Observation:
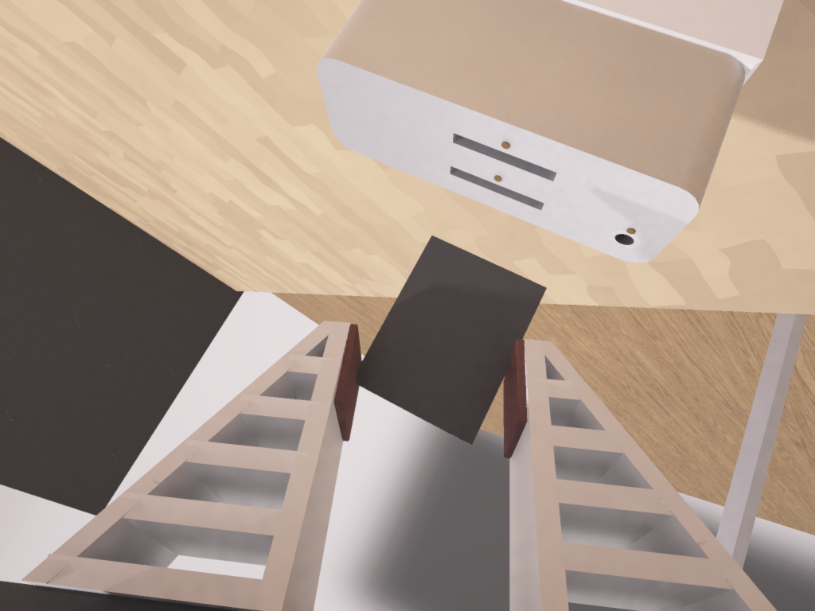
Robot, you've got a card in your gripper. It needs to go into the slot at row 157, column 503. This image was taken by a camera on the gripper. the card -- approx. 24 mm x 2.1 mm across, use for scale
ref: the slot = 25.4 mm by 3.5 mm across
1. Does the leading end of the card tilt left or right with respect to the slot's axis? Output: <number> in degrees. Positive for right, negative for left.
+1.2
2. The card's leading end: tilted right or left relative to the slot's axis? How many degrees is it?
right, 1.2°
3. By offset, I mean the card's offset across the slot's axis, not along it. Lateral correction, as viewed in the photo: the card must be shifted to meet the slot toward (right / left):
Left
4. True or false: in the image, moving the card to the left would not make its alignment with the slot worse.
True
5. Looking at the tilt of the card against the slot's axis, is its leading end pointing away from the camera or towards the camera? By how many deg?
towards, 3.7°
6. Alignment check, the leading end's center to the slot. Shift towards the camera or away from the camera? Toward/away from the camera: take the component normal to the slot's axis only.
away
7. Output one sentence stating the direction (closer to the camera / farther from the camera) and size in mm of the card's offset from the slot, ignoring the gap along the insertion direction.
The card is 11.1 mm closer to the camera.
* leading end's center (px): (487, 262)
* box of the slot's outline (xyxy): [452, 132, 557, 181]
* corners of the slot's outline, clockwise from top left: (453, 132), (557, 172), (553, 181), (452, 142)
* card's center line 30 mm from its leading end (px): (415, 402)
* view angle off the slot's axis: 54.1°
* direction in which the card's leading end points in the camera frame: [0.47, -0.85, 0.23]
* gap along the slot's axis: 30.9 mm
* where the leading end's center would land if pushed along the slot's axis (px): (546, 141)
